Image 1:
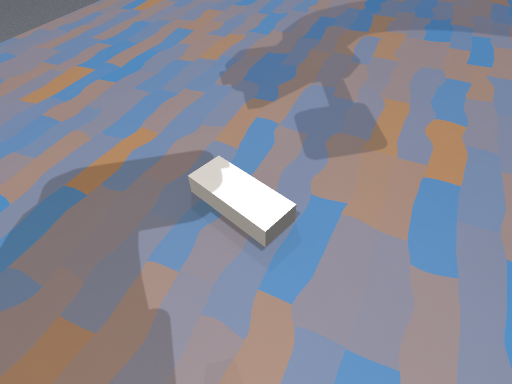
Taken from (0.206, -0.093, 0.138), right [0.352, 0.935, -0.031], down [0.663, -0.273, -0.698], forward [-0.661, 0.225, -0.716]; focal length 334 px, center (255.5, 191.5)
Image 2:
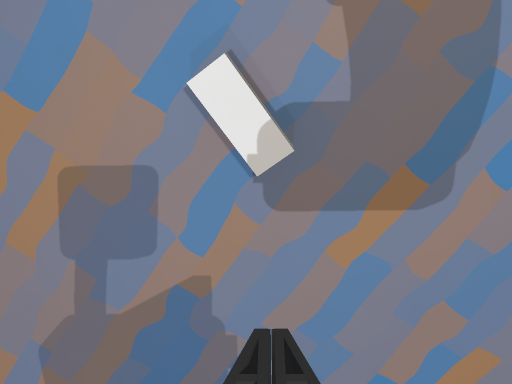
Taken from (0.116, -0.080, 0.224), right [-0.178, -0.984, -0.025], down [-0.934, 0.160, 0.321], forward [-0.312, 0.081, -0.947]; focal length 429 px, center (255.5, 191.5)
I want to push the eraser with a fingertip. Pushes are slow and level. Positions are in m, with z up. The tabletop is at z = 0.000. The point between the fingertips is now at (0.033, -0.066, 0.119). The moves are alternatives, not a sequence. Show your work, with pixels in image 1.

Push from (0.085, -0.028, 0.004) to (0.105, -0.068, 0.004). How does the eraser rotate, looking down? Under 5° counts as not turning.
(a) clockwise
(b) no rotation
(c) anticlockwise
Center of mass: (240, 197)
Path: (296, 183) to (239, 230)
Looking along the push, its line passes 0.015 m left of the center of mass.
Pushing on the left turns it clockwise.
Answer: a

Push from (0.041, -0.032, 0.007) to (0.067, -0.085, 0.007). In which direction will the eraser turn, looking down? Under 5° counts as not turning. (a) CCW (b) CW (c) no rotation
Center of mass: (240, 197)
Path: (260, 138) to (189, 186)
Looking along the push, its line passes 0.027 m right of the center of mass.
Pushing on the right turns it counterclockwise.
Answer: a

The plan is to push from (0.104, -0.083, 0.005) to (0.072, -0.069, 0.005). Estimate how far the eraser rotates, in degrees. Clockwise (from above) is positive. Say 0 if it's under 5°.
Center of mass: (240, 197)
Path: (211, 236) to (219, 186)
Looking along the push, its line passes 0.013 m left of the center of mass.
Pushing on the left turns it clockwise.
Answer: 30

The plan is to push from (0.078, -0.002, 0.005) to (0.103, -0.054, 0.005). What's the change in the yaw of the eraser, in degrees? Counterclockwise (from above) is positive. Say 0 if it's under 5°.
Center of mass: (240, 197)
Path: (329, 163) to (265, 218)
Looking along the push, its line passes 0.019 m left of the center of mass.
Pushing on the left turns it clockwise.
Answer: -32
